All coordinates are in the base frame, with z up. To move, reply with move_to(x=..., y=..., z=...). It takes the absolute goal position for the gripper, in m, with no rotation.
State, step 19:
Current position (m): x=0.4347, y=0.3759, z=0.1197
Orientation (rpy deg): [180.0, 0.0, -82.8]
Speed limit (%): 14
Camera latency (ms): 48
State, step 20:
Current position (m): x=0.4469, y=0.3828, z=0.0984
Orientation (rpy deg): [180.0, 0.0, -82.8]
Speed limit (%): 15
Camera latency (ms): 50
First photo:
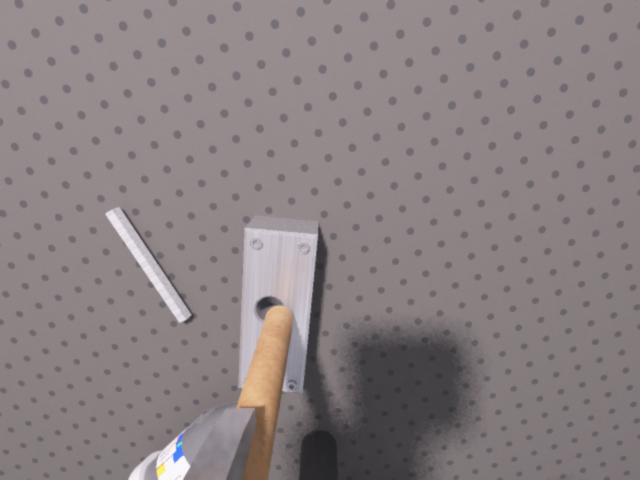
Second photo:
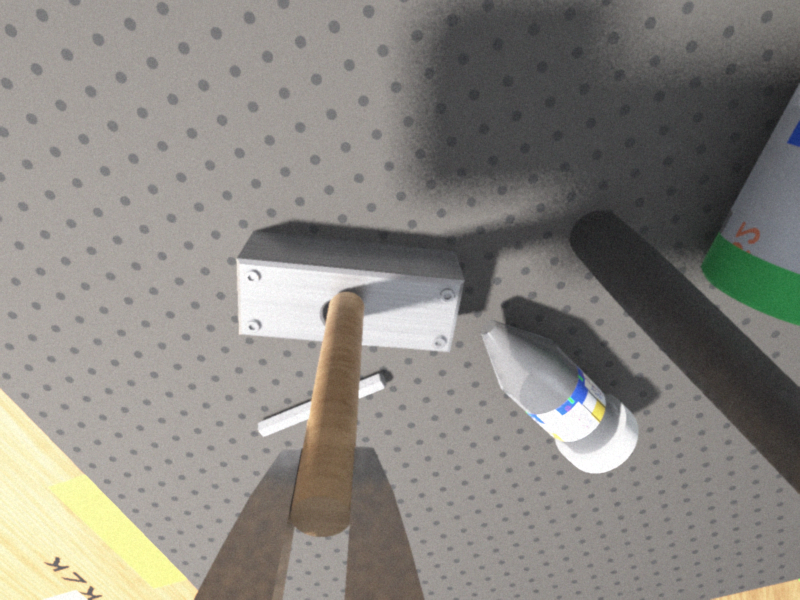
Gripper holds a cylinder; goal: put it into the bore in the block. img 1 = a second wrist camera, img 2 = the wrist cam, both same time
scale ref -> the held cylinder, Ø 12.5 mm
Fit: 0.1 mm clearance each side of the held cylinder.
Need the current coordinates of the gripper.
x=0.4469, y=0.3828, z=0.0984
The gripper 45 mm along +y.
move_to(x=0.4469, y=0.4278, z=0.0984)
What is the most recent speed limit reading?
15%
